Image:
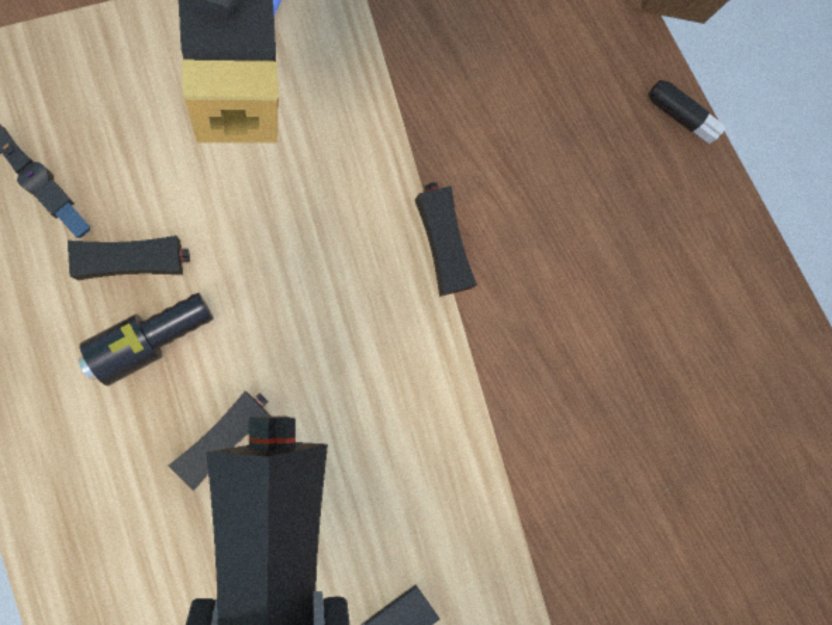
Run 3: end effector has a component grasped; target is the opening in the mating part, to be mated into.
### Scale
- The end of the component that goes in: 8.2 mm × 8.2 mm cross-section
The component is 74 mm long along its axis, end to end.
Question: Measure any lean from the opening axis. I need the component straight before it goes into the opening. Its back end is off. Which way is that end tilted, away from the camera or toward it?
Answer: Away from the camera.
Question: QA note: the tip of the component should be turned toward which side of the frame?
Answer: Left
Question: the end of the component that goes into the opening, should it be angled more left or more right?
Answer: left
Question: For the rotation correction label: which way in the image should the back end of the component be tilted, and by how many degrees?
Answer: Right, 4°
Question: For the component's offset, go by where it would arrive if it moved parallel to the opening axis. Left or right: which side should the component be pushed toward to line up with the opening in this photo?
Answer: left
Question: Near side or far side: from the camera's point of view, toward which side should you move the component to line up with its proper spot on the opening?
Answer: Far side
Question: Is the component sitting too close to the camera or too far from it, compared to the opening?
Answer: Too close
